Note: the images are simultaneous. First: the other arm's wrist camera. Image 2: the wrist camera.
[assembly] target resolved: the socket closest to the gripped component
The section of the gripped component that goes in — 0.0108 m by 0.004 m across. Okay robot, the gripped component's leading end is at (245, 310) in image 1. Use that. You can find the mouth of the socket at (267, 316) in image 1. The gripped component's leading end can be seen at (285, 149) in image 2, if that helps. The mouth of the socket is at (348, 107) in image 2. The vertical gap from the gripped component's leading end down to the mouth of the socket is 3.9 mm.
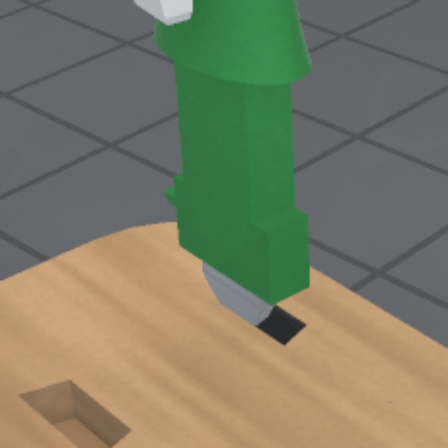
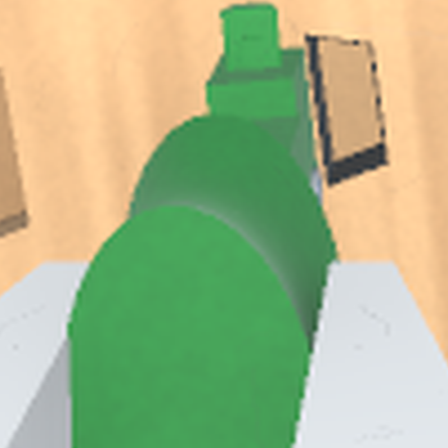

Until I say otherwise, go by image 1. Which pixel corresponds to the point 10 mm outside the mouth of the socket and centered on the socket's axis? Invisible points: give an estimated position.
(264, 248)
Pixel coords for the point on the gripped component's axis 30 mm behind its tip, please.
(232, 82)
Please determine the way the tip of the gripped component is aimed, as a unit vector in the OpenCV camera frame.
[0.03, 0.87, 0.50]
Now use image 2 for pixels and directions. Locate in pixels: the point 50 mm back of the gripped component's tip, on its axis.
(200, 416)
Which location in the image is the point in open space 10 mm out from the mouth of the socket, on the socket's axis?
(340, 145)
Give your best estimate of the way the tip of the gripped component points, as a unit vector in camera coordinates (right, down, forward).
[0.00, -0.20, 0.98]
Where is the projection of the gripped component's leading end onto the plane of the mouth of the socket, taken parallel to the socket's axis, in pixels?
(289, 134)
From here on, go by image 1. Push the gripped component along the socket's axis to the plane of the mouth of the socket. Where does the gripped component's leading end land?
(246, 337)
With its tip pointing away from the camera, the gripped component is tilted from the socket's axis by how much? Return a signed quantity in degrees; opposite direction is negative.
-1.1
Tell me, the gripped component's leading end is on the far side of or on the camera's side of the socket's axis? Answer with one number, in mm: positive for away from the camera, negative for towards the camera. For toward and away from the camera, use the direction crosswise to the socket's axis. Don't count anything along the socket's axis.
-4.1
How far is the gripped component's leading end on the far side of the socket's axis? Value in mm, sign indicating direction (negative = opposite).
-4.1
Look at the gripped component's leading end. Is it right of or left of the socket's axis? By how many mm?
left, 2.7 mm
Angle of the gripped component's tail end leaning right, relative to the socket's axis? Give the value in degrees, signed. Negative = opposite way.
-0.4
